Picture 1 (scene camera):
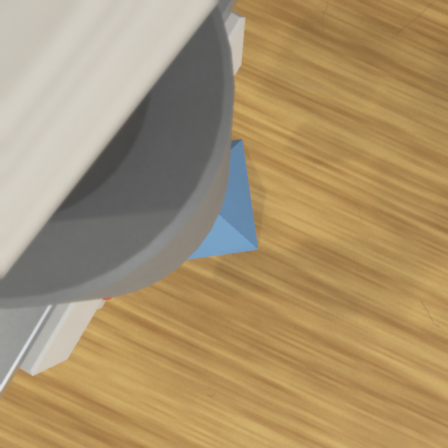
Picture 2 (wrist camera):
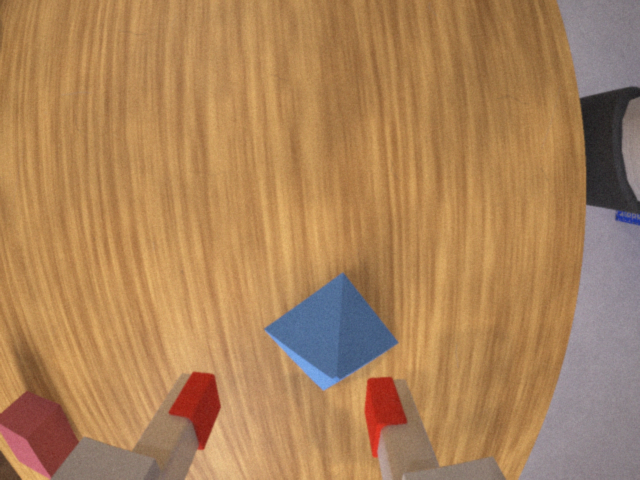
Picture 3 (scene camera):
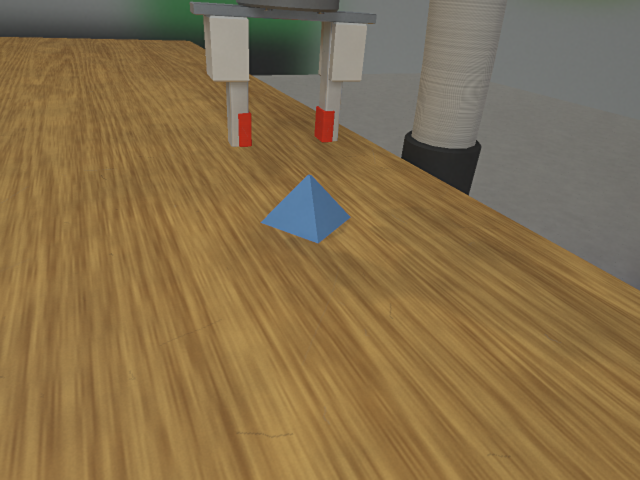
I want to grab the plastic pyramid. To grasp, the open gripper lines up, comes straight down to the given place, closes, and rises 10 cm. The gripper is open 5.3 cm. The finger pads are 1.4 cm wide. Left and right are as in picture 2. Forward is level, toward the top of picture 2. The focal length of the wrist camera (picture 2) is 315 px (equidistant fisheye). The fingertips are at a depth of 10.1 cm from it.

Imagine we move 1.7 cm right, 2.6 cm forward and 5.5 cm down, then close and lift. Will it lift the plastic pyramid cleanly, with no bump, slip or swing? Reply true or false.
false

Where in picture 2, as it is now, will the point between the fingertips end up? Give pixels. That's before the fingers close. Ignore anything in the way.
(333, 280)

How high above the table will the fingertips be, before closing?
0.8 cm

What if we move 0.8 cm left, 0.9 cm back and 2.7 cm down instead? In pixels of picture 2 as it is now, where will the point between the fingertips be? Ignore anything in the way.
(277, 373)

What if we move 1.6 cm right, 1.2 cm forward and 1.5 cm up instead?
(338, 396)

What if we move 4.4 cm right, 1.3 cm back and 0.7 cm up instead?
(412, 429)
